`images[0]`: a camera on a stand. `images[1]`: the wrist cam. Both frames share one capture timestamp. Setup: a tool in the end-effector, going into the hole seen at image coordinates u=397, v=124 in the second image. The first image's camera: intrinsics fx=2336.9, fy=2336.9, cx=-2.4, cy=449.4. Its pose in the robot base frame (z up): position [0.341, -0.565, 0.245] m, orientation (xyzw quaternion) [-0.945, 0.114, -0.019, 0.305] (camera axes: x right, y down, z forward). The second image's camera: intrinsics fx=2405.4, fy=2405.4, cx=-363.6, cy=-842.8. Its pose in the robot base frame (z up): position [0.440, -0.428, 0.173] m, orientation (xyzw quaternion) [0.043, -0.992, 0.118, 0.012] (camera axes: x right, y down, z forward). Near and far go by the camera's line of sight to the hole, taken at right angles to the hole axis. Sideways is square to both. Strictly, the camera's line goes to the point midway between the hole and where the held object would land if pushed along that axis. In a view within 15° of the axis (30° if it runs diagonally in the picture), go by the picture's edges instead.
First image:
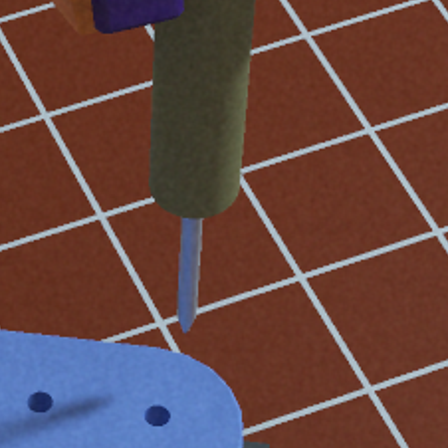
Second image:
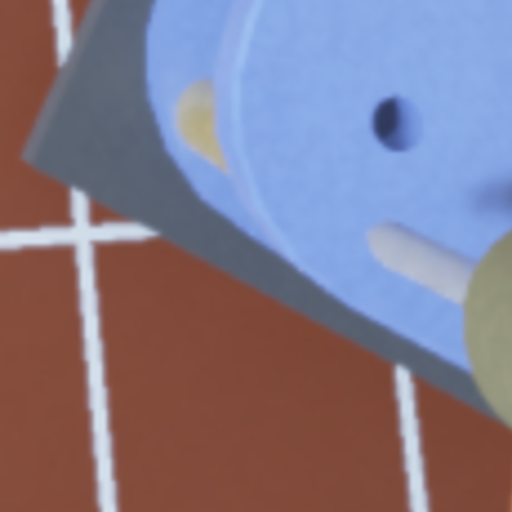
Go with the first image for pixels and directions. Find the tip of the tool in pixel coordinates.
(185,332)

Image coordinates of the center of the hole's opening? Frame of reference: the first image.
(157,415)

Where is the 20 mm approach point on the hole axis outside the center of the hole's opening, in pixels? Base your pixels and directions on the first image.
(161,307)

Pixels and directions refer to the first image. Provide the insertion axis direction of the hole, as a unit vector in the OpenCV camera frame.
[0.03, 0.58, 0.81]

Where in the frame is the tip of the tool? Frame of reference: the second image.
(369,232)

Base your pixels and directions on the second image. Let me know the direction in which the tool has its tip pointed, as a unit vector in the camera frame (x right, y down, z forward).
[-0.04, 0.26, 0.96]

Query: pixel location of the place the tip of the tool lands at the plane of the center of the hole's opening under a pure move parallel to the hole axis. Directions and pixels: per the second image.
(320,203)

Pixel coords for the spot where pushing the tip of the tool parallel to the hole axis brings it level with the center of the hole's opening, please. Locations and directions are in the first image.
(183,377)

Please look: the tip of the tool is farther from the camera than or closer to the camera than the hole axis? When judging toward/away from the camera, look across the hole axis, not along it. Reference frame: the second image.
Closer

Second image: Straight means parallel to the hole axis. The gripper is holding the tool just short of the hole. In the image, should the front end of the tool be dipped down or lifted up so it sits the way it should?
up

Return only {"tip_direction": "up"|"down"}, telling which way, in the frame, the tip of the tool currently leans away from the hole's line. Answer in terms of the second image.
{"tip_direction": "down"}

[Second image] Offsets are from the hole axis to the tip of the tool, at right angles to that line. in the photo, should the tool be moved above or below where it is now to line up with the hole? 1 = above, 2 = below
1

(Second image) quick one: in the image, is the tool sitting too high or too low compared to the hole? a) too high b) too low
b
